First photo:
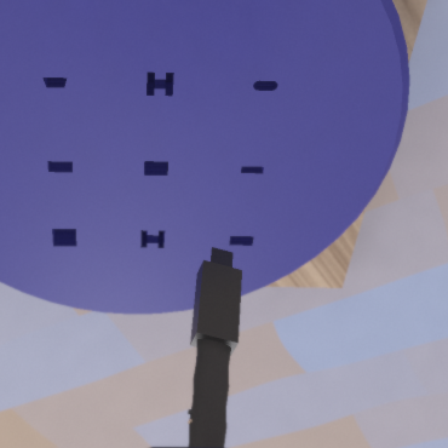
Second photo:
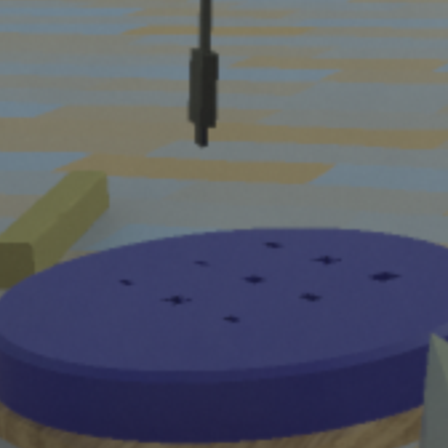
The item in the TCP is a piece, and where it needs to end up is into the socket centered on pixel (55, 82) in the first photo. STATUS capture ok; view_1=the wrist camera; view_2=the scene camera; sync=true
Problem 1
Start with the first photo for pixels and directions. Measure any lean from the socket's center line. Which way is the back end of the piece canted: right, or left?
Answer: It's canted left.
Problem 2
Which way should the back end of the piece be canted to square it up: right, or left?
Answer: It should be canted right.
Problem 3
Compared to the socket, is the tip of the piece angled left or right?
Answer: Right.
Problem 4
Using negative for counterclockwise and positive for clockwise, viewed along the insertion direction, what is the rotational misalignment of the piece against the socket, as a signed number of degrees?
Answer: +13.0°
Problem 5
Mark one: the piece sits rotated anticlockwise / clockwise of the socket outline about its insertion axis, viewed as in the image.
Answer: clockwise
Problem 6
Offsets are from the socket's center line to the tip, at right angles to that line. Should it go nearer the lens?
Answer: Yes
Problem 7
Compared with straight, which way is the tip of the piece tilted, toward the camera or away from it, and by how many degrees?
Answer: Toward the camera, 2.5°
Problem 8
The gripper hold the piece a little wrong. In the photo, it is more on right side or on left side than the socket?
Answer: Right side
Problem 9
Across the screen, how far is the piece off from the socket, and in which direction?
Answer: 30.7 mm to the right
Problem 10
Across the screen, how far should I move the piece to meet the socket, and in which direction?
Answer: 30.7 mm to the left
